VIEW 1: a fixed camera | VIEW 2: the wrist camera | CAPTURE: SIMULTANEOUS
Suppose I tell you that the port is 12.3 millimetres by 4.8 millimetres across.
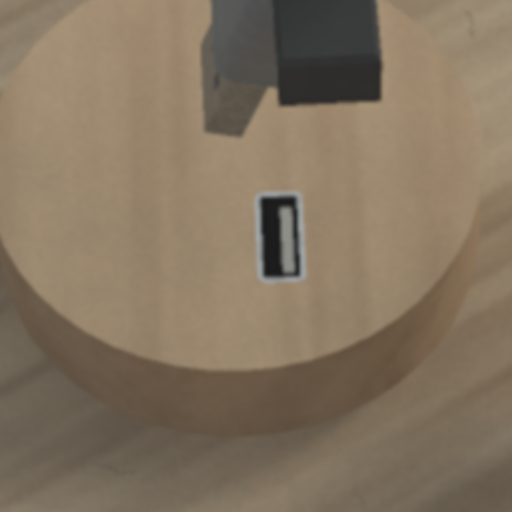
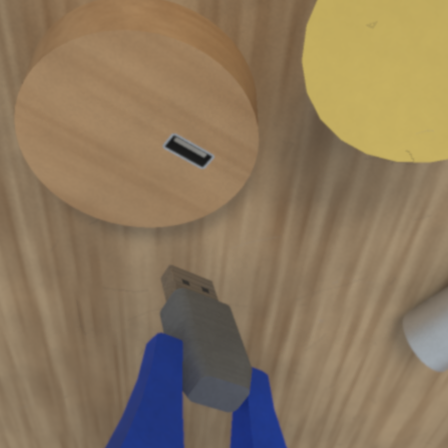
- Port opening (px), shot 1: (280, 236)
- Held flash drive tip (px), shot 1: (220, 91)
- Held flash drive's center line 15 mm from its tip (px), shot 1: (259, 15)
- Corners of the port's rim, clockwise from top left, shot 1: (259, 196), (297, 195), (301, 277), (262, 278)
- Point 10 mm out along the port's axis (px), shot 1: (278, 191)
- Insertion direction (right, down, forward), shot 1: [-0.02, 0.45, 0.89]
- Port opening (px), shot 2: (188, 151)
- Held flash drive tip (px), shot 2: (186, 279)
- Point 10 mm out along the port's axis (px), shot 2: (187, 176)
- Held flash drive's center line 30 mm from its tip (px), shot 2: (211, 366)
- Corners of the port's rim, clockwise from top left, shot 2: (173, 134), (212, 156), (202, 167), (164, 146)
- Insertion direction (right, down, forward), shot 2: [0.00, -0.75, 0.66]
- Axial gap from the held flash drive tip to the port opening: 37.6 mm
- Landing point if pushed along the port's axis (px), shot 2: (192, 174)
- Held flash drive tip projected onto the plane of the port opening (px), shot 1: (232, 273)

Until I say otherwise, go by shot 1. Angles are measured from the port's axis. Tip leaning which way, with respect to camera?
Away from the camera.

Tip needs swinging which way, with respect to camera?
Toward the camera.

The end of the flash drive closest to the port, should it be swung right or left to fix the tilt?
It should be swung right.

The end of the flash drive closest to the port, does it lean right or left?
It leans left.

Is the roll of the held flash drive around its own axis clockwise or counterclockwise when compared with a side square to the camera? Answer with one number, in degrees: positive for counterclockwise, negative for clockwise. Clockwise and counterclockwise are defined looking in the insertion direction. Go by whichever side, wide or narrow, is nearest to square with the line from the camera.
25

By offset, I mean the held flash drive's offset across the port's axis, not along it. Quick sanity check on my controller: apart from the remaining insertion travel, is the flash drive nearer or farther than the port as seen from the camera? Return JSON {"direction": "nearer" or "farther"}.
{"direction": "nearer"}

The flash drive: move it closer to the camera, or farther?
Farther

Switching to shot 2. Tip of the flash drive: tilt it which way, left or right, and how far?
11° to the right

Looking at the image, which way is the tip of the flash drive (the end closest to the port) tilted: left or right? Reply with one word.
left
